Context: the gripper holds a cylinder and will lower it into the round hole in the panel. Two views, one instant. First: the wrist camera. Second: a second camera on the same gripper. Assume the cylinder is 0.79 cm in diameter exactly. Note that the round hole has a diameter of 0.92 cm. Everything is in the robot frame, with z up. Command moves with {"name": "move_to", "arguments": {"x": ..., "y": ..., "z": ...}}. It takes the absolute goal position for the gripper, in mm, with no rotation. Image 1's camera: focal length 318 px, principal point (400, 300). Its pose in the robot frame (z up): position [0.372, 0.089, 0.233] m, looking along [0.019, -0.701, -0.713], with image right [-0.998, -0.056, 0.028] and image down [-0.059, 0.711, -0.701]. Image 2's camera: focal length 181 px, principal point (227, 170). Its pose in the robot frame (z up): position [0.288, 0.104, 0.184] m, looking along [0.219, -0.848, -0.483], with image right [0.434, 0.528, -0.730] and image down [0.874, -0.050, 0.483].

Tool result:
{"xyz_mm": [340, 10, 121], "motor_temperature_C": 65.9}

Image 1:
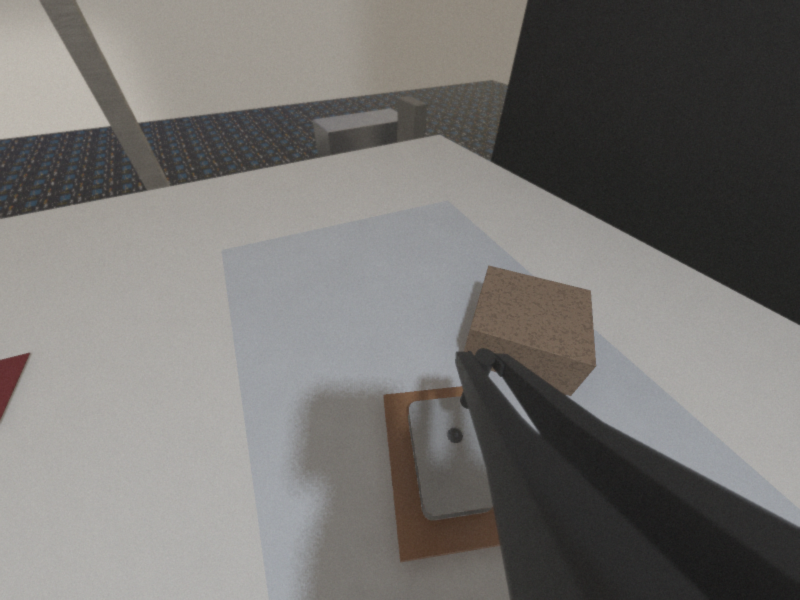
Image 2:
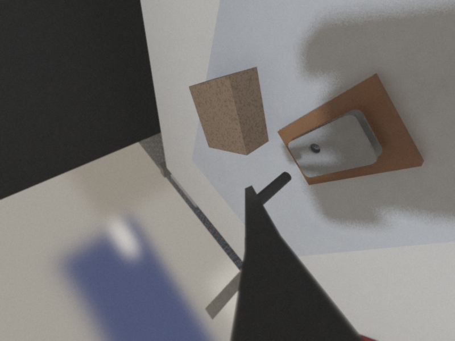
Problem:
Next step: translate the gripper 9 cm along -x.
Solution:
{"name": "move_to", "arguments": {"x": 250, "y": 10, "z": 121}}
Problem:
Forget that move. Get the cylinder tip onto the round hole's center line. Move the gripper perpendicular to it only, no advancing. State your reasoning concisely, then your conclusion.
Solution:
Now at [340, 10, 121]
Move by [-1, -2, 0]
x: 340 - 1 = 339
y: 10 - 2 = 8
z: 121 + 0 = 121
Answer: {"name": "move_to", "arguments": {"x": 339, "y": 8, "z": 121}}
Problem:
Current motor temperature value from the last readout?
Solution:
65.9 C
